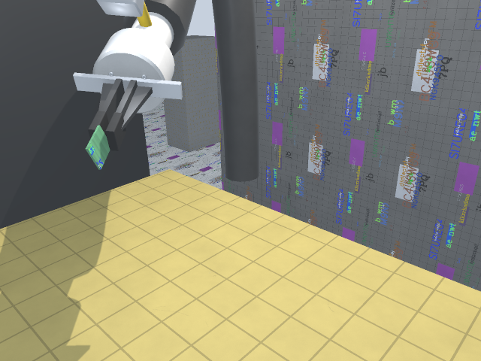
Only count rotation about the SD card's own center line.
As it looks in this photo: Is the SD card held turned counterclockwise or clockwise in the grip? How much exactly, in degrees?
16 deg counterclockwise

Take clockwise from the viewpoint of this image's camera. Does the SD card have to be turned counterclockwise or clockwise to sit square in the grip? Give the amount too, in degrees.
16 deg clockwise

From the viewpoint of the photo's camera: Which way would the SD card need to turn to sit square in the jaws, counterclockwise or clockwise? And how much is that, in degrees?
16 deg clockwise
